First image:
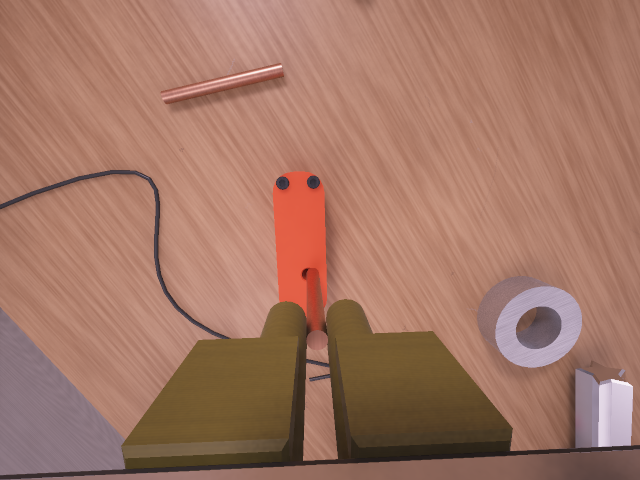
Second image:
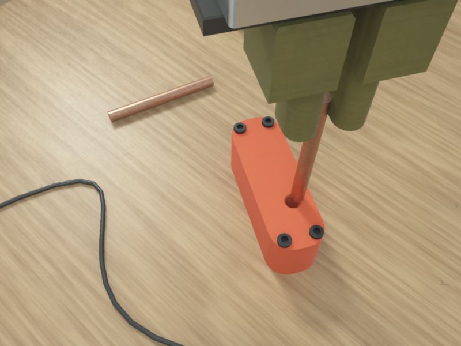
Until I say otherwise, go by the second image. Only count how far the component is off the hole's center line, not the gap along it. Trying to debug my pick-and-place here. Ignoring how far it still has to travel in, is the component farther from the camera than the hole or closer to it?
Farther
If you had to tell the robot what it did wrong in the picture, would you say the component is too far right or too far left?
I'd say it's too far right.
